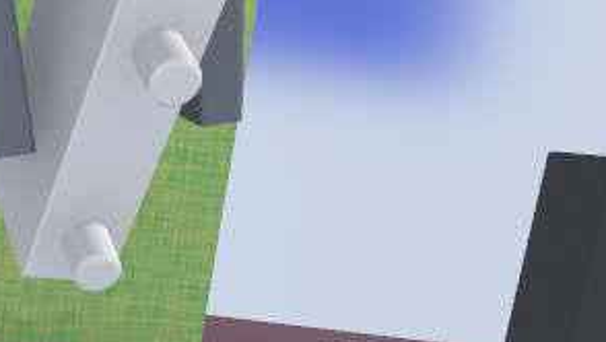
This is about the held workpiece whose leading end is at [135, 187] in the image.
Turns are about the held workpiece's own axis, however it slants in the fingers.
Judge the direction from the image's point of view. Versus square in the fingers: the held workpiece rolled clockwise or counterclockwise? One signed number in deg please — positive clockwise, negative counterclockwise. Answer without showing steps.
21.0
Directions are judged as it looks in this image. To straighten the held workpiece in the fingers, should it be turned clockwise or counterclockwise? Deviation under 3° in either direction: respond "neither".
Counterclockwise
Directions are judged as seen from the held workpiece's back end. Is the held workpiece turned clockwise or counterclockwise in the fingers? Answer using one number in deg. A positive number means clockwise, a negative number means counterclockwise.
-21.0
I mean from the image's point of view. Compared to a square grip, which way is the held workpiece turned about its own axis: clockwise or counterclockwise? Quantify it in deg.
21.0° clockwise
